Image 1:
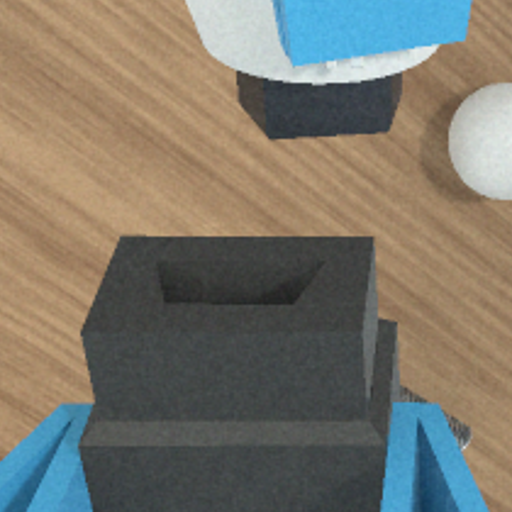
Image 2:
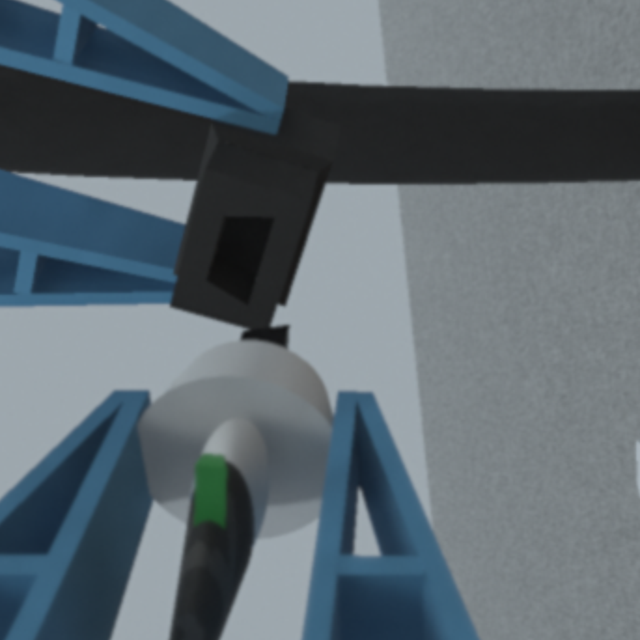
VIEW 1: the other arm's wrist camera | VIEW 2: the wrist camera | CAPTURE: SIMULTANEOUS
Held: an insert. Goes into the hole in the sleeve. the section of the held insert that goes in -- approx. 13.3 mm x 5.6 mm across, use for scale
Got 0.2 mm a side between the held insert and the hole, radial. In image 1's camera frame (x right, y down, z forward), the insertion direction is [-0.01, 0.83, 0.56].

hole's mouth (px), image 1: (235, 281)
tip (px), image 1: (325, 120)
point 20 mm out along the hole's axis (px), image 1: (206, 51)
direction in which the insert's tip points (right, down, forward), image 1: [-0.06, 0.82, 0.56]
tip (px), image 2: (264, 362)
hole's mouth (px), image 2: (238, 255)
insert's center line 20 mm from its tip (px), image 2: (234, 478)
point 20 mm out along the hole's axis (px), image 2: (207, 344)
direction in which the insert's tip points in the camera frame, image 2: [0.01, -0.53, 0.85]
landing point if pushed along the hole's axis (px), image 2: (276, 315)
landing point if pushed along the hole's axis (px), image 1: (333, 234)
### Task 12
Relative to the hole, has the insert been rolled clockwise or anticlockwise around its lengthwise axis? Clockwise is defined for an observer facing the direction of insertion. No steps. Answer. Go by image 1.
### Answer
anticlockwise
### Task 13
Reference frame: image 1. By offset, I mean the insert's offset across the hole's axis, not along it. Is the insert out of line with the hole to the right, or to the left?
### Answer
right
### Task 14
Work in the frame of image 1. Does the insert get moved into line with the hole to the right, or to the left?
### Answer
left
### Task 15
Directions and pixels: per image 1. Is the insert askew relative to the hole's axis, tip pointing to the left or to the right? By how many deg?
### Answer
2 degrees left
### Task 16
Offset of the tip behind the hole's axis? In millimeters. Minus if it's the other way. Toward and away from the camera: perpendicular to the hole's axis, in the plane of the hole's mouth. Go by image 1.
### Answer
5.7
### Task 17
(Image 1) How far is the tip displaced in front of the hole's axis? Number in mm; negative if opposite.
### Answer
-5.7
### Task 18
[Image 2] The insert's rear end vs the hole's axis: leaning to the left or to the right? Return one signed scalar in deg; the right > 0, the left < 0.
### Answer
0
